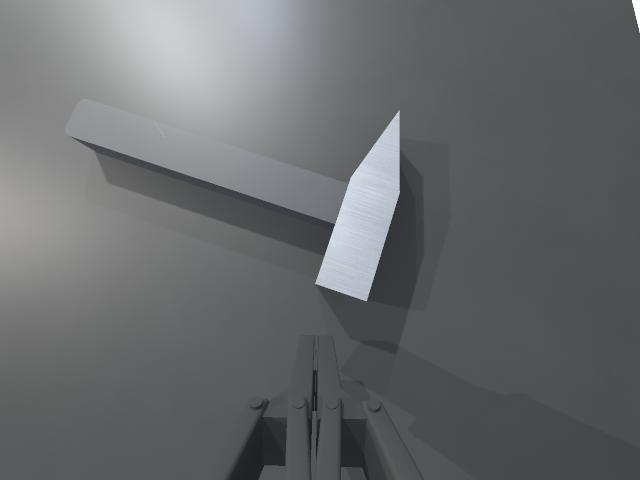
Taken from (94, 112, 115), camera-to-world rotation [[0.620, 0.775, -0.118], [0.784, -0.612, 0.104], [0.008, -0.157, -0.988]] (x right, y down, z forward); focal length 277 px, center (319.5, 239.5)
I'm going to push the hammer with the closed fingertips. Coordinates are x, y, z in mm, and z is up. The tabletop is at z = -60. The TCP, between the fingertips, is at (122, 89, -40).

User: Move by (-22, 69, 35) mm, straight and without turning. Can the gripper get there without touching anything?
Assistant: Yes

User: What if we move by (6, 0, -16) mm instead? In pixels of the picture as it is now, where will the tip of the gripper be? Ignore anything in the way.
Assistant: (322, 355)

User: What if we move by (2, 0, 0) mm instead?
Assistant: (318, 357)
